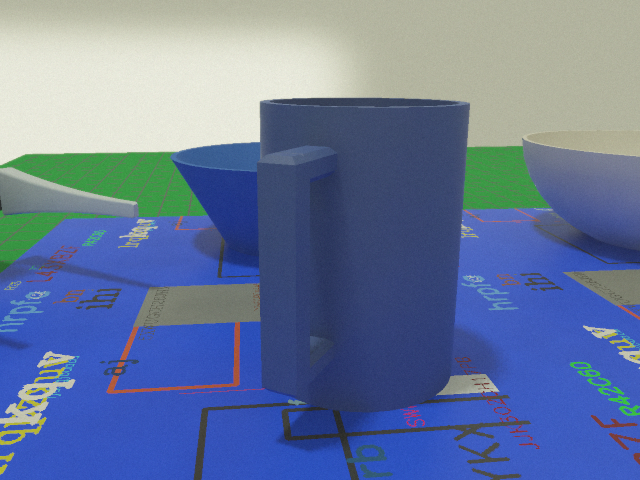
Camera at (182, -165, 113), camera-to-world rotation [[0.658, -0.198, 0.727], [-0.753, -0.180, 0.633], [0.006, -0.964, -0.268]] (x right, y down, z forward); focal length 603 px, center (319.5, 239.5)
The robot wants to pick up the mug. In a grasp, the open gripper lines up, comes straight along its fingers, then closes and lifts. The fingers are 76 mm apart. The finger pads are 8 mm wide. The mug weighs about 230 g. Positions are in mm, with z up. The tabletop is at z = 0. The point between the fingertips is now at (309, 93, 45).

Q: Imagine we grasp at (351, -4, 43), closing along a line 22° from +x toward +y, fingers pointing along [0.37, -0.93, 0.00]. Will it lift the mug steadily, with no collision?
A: No

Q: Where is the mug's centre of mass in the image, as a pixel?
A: (353, 260)
